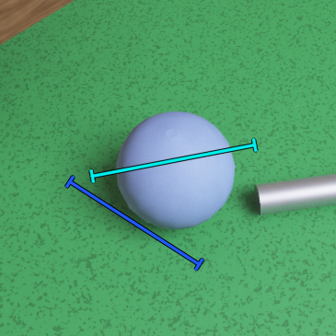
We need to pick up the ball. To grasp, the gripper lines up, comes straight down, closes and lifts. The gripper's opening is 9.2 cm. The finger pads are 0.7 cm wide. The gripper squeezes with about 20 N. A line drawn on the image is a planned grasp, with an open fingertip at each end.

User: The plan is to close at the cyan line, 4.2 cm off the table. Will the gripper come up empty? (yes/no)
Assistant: no
